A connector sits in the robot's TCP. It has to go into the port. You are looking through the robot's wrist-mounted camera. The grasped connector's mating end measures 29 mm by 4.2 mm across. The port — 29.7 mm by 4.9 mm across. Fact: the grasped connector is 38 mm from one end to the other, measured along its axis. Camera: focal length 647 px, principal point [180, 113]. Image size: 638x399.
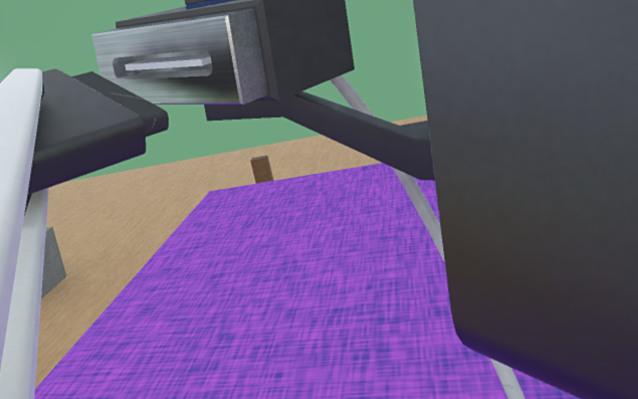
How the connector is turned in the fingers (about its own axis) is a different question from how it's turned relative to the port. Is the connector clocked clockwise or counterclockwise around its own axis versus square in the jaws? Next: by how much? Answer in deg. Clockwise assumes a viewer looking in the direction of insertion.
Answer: 3.1 degrees counterclockwise
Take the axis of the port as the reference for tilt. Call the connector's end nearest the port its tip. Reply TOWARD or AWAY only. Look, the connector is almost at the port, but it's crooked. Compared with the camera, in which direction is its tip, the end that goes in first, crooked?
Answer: TOWARD
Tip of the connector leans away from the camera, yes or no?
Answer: No
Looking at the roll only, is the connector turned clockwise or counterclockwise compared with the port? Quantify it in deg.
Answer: 15.6 degrees clockwise
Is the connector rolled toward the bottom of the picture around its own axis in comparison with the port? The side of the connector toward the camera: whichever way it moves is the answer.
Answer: yes
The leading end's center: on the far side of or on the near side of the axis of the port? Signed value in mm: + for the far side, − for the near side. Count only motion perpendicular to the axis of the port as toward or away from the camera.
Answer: 3.7
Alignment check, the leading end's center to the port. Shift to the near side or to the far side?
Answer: near side
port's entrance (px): [158, 66]
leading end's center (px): [127, 98]
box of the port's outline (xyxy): [112, 50, 211, 79]
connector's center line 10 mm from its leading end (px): [82, 111]
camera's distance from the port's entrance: 13.1 cm
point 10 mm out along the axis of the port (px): [120, 77]
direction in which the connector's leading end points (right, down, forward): [0.81, -0.26, 0.53]
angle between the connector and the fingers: 54.5 degrees
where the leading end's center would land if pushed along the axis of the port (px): [153, 89]
